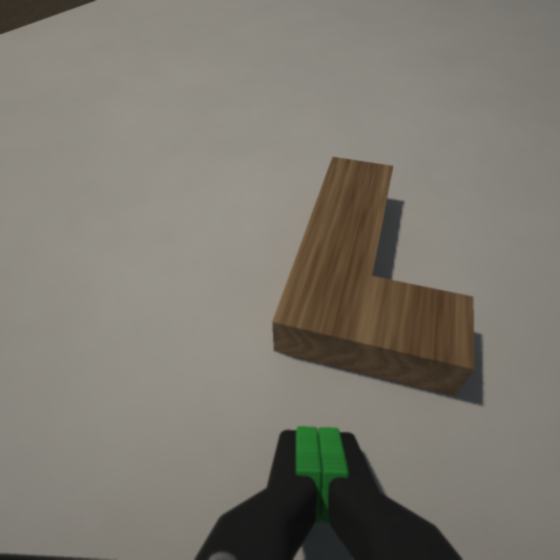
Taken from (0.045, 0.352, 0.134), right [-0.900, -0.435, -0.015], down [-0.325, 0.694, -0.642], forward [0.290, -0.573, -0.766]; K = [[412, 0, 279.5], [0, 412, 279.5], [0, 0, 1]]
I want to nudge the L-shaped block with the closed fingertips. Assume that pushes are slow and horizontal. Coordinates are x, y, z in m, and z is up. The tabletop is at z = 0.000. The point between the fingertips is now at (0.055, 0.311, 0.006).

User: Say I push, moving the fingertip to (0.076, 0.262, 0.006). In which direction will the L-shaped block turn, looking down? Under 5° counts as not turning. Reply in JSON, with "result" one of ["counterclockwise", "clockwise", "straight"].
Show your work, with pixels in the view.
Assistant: The push goes from (317, 448) to (313, 303).
In the view, it goes mostly up.
The center of mass is at (357, 267). Projected to the push's height, it's at (355, 272).
The push's line passes left of the center of mass.
Pushing up, left of the center of mass, turns it clockwise.
Answer: {"result": "clockwise"}

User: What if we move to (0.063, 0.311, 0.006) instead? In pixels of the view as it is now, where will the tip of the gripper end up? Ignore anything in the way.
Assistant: (292, 436)
